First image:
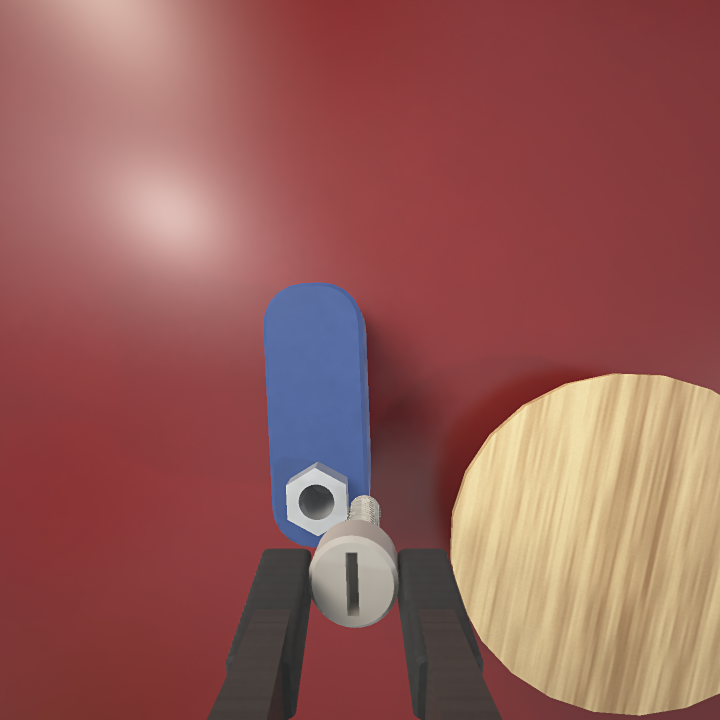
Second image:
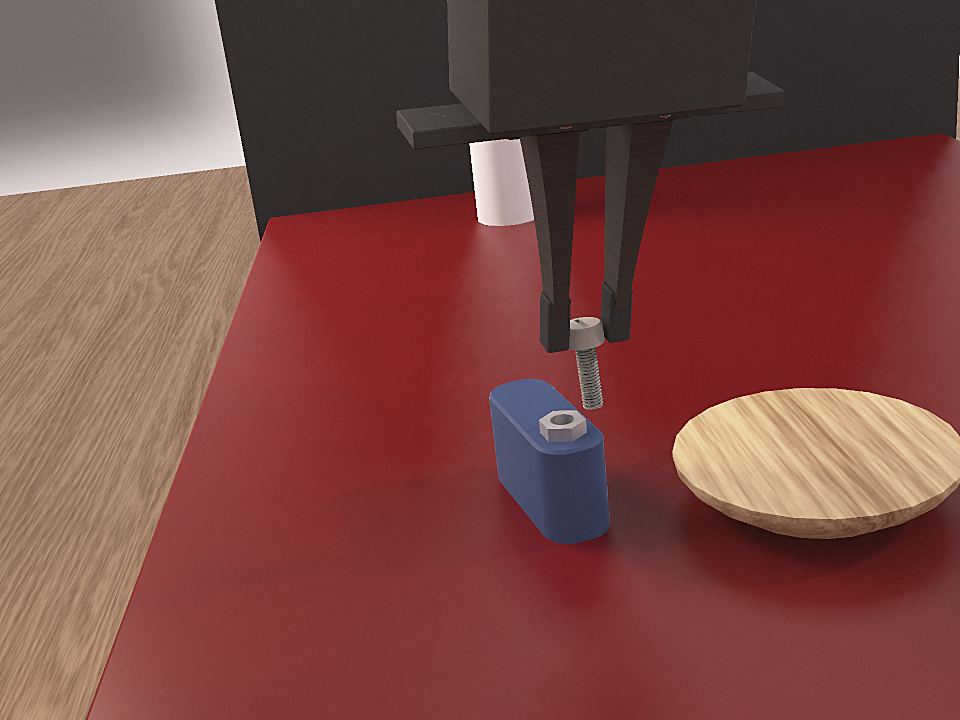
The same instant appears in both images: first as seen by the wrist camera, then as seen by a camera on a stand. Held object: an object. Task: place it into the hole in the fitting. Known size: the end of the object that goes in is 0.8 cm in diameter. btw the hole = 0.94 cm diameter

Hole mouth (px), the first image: [316, 502]
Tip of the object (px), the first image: [364, 510]
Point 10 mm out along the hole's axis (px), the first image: [309, 519]
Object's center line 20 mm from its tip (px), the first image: [358, 546]
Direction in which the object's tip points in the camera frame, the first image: [0.09, 0.01, 1.00]
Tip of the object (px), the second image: [593, 405]
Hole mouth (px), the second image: [562, 419]
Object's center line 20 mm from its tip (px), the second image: [586, 357]
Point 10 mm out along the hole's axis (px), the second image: [560, 395]
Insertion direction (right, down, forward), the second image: [0.11, 0.92, 0.38]
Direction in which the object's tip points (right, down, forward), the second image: [0.16, 0.93, 0.33]
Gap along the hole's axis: 3.0 mm
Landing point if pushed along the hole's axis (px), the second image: [593, 412]
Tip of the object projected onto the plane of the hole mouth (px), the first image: [365, 505]
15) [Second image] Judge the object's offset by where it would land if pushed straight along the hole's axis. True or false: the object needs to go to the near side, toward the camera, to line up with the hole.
True
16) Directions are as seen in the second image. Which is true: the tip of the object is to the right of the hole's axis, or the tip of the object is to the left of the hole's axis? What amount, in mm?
Right, 12.2 mm
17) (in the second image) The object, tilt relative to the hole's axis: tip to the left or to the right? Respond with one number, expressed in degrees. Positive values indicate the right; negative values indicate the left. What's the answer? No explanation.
3
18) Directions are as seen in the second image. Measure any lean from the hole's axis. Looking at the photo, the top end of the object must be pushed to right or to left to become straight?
right
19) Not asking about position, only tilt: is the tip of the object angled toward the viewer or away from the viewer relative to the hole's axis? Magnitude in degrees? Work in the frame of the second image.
Toward, 3°
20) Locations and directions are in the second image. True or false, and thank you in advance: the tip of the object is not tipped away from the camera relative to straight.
True
